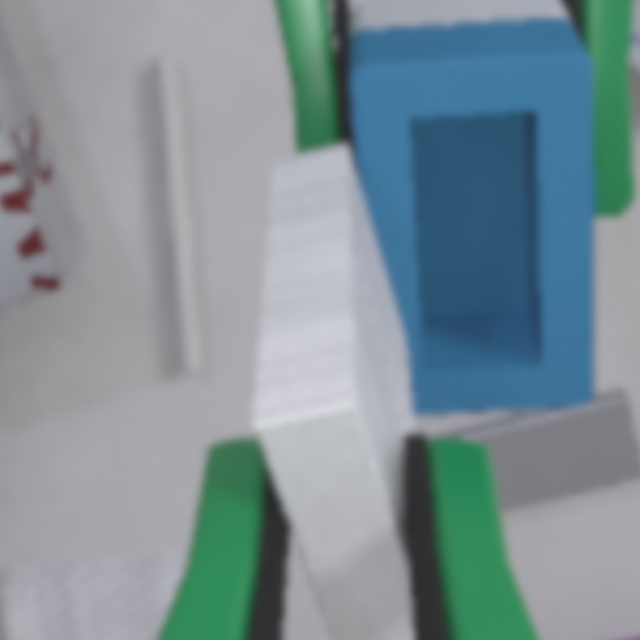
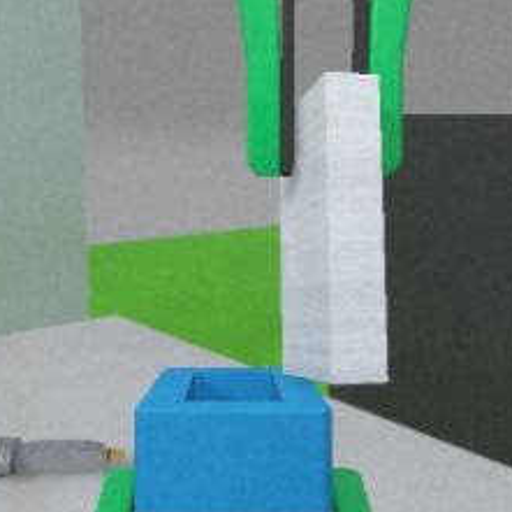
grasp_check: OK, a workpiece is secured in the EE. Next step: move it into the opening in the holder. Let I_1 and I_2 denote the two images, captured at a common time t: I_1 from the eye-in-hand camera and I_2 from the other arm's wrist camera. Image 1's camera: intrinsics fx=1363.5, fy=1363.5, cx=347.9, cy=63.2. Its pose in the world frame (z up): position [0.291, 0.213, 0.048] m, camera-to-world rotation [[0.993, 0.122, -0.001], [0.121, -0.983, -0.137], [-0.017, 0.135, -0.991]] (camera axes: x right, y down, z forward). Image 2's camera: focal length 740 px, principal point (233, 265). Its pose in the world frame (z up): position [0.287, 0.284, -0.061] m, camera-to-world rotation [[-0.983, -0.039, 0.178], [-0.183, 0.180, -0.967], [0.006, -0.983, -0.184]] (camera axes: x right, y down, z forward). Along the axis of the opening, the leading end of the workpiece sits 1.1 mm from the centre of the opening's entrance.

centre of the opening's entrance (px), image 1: (478, 246)
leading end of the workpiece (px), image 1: (341, 252)
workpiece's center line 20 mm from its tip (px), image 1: (343, 359)
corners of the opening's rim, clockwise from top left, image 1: (409, 117), (537, 110), (542, 365), (422, 372)
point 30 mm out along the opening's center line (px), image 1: (508, 396)
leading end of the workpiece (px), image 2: (330, 378)
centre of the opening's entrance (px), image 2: (233, 384)
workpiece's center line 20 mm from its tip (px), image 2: (327, 252)
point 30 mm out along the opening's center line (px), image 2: (233, 195)
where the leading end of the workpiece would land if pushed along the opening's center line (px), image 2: (330, 385)
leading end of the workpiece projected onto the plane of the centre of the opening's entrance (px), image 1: (341, 247)

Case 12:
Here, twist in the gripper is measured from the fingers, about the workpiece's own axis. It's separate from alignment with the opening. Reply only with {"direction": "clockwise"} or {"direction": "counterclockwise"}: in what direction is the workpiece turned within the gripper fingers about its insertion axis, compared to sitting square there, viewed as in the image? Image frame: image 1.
{"direction": "counterclockwise"}

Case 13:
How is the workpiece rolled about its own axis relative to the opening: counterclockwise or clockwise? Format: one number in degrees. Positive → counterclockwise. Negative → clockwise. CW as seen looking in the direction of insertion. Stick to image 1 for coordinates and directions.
11.3

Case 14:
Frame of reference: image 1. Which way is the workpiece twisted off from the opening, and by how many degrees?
Counterclockwise, 11.3°

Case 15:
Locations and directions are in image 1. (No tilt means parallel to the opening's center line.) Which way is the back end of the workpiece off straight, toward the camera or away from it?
Away from the camera, by 4.2°.

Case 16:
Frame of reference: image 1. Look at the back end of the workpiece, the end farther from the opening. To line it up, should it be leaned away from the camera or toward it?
Toward it
